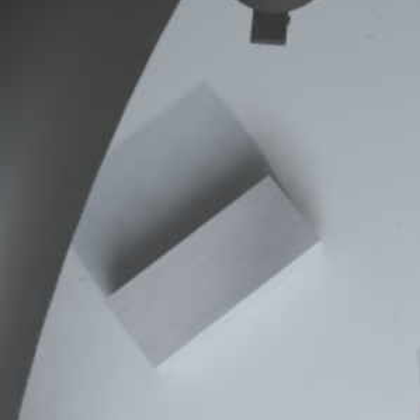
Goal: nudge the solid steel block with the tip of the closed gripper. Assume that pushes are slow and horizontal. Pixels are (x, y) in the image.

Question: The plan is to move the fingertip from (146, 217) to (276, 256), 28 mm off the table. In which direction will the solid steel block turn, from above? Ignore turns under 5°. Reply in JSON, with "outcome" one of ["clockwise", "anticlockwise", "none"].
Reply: {"outcome": "clockwise"}

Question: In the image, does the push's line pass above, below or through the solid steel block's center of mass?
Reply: Above it
